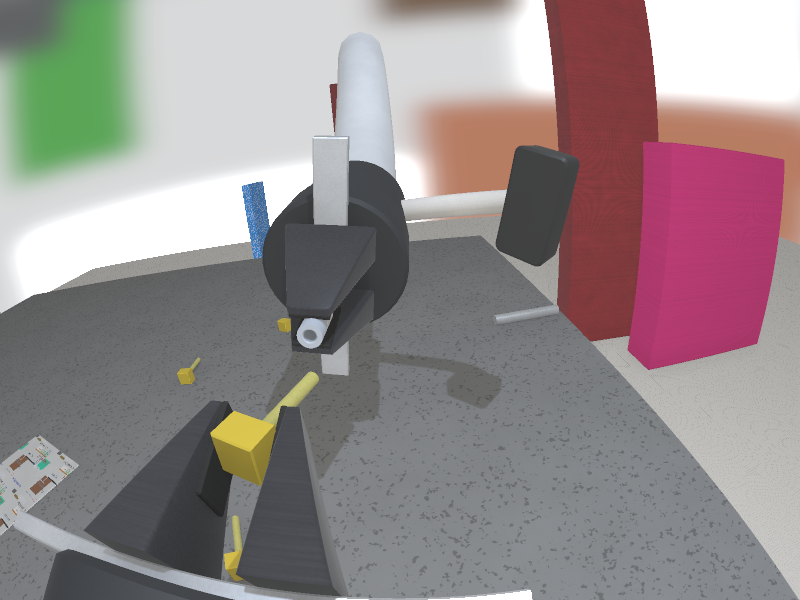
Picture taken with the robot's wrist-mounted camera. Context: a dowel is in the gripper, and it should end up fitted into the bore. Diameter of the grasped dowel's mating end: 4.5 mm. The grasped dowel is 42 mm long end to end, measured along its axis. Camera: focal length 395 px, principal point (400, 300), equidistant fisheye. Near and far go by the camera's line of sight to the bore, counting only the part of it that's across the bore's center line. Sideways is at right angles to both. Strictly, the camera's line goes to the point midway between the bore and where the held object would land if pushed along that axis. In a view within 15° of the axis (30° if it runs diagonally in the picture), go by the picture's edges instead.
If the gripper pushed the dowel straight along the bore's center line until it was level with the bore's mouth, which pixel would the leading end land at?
(324, 347)
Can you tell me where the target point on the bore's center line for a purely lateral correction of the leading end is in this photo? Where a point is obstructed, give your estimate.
(295, 365)
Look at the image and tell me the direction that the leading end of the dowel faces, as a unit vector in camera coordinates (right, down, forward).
[0.31, -0.37, 0.88]
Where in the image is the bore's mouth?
(309, 336)
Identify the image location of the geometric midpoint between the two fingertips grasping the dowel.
(261, 419)
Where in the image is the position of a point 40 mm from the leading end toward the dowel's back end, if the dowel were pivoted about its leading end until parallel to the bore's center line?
(281, 462)
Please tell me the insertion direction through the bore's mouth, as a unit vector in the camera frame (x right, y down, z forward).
[0.01, -0.35, 0.94]
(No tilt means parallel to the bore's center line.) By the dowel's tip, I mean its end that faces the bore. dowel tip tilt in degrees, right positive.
15
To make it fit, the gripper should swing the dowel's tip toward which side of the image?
Left
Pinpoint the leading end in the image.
(312, 377)
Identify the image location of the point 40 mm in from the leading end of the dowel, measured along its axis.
(239, 457)
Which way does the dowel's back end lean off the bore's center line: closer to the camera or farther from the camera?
farther
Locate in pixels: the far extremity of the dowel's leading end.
(311, 382)
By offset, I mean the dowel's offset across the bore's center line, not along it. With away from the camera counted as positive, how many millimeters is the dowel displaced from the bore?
2 mm
